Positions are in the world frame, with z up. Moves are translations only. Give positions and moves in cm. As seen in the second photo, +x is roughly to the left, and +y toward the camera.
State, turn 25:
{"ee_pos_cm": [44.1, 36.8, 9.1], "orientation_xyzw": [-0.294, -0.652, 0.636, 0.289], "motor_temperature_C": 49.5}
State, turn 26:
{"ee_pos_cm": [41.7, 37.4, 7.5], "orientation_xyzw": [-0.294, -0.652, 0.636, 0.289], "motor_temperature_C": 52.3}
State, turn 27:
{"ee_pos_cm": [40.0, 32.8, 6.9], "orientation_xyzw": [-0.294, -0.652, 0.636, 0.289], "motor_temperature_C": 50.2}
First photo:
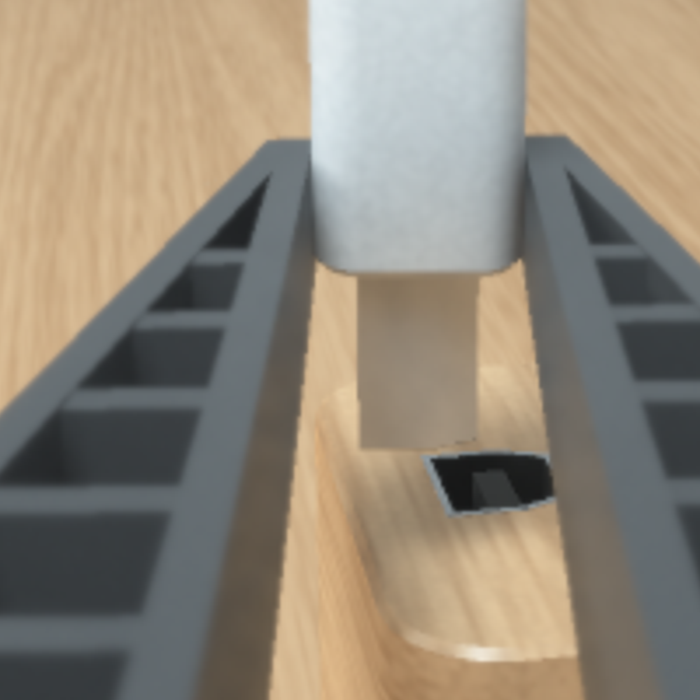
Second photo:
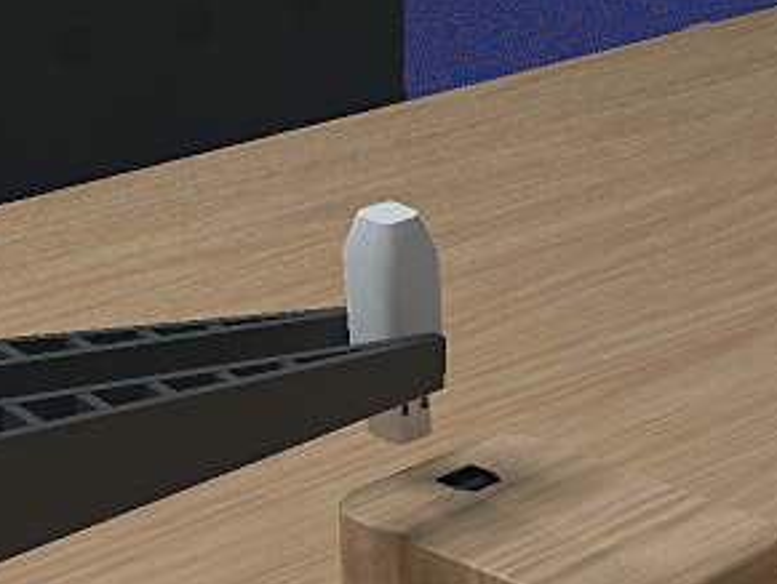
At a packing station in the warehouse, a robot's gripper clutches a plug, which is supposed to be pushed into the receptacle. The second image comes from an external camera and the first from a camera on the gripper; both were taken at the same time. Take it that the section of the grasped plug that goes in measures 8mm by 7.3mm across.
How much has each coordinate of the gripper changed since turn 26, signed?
[-1.7, -4.6, -0.6]

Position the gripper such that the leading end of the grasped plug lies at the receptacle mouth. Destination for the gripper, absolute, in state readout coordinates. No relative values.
[39.0, 32.6, 6.1]

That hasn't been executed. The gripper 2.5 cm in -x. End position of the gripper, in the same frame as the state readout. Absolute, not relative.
[37.5, 32.8, 6.9]
